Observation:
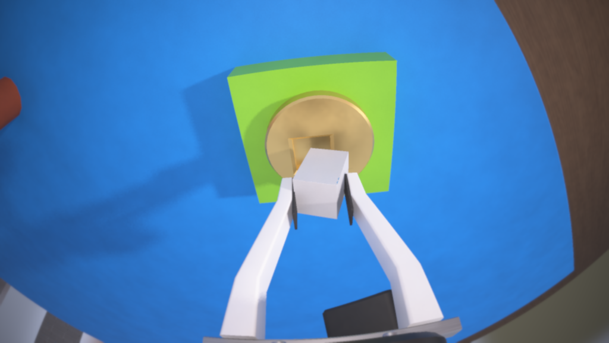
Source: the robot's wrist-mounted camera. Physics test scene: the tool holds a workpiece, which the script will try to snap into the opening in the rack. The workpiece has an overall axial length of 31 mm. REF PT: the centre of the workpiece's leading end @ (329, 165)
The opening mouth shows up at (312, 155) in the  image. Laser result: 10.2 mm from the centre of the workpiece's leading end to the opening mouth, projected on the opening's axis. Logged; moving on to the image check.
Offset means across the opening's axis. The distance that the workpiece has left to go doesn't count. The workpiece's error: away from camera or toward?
Away from the camera.
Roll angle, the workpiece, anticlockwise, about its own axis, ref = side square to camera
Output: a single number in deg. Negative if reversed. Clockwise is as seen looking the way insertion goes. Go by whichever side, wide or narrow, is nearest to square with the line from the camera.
20
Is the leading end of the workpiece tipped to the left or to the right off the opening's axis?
Right
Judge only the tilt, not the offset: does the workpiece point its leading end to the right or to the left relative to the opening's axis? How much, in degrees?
Right, 18 deg
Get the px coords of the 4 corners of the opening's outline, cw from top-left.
(291, 141), (330, 137), (332, 168), (296, 172)
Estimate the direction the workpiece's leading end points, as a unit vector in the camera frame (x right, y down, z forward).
[0.30, -0.56, 0.77]
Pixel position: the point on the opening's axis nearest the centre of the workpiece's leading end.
(313, 165)
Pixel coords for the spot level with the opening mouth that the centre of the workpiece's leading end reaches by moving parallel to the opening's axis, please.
(328, 156)
